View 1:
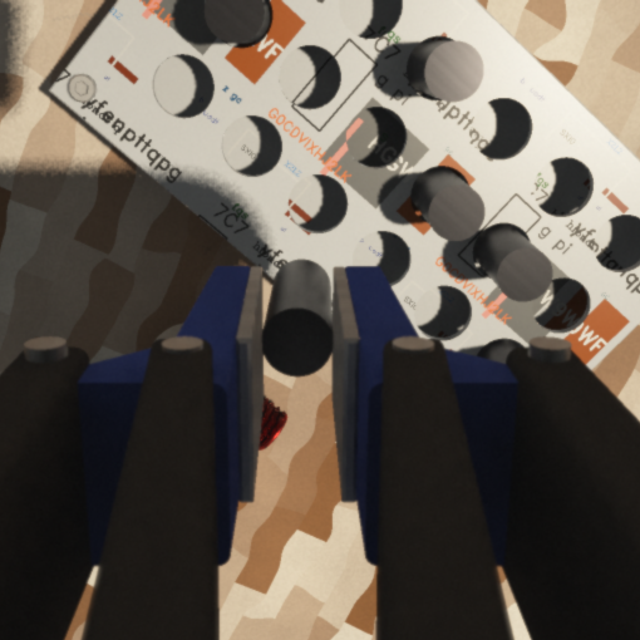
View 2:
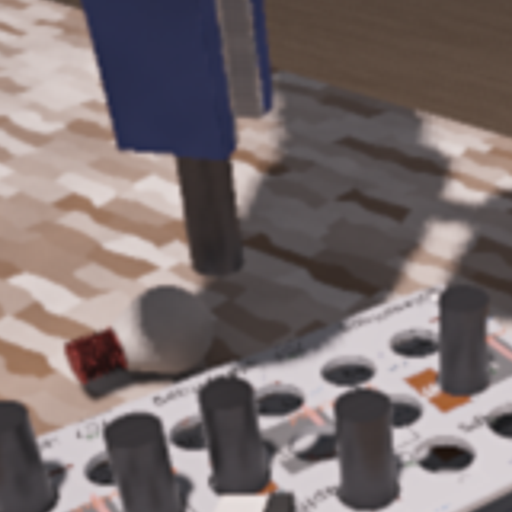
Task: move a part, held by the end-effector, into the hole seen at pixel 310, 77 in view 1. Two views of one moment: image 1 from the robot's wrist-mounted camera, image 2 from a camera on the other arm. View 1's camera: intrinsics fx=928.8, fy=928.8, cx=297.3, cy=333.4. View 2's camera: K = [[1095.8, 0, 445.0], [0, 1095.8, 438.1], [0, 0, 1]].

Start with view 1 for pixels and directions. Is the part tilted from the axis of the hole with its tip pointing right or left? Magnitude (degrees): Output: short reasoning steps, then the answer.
Tip at (301, 287)
30 mm back along its center line: (298, 330)
If it were straight, that would be at (302, 333)
The difference has a component of 4.4 px left
At about 6.01 px/mm, that's 4.4 / 6.01 = 0.7 mm
Its rear end leans asin(0.7 / 30) = 1° that way, so its tip points right
Answer: Right, 1°
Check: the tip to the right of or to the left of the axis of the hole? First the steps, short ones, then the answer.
Tip at (301, 287), hole at (310, 77)
Gap along the axis ≈ 32.5 mm
Pushed straight in, it lands at (301, 252)
Its miss has a component of 8.5 px left
Scale that way ≈ 4.45 px/mm
Offset = 8.5 / 4.45 = 1.9 mm
Answer: Left
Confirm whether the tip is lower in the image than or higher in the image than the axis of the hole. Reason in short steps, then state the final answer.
Tip at (301, 287), hole at (310, 77)
Gap along the axis ≈ 32.5 mm
Pushed straight in, it lands at (301, 252)
Its miss has a component of 174.5 px toward the bottom of the picture
Scale that way ≈ 4.49 px/mm
Offset = 174.5 / 4.49 = 38.9 mm
Answer: Lower
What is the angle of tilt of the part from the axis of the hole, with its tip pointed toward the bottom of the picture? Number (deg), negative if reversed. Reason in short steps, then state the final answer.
Tip at (301, 287)
30 mm back along its center line: (298, 330)
If it were straight, that would be at (302, 333)
The difference has a component of 2.6 px toward the top of the picture
At about 5.73 px/mm, that's 2.6 / 5.73 = 0.5 mm
Its rear end leans asin(0.5 / 30) = 1° that way, so its tip points toward the bottom of the picture
Answer: 1
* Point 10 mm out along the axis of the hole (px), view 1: (310, 79)
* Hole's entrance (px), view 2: (394, 410)
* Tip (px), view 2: (217, 264)
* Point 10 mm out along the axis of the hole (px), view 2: (392, 374)
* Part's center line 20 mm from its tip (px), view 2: (206, 177)
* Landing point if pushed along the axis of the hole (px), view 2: (237, 385)
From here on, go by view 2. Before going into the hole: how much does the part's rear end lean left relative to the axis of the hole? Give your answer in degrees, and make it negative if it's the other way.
-1
